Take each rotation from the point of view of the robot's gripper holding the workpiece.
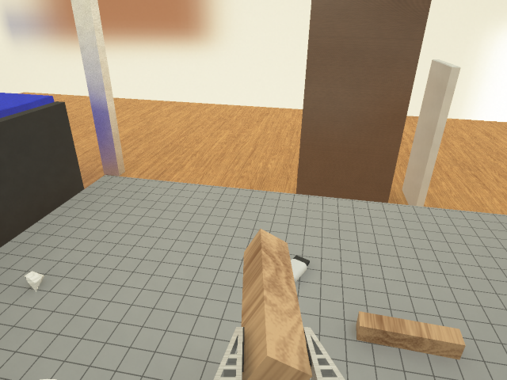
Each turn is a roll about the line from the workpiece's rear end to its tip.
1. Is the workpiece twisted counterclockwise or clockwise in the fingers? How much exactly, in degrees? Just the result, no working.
clockwise, 31°
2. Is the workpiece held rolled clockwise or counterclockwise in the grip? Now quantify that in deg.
clockwise, 31°
